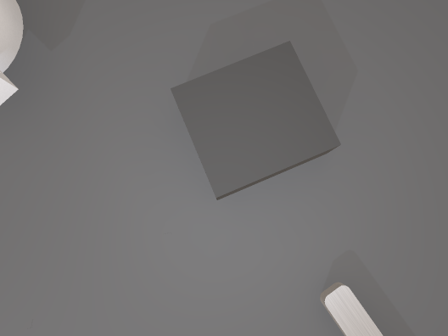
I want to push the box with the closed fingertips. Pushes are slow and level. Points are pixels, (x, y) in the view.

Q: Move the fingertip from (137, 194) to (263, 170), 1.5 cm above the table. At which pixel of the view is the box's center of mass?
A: (252, 122)

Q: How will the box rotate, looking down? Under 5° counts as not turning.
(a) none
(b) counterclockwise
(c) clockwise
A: b
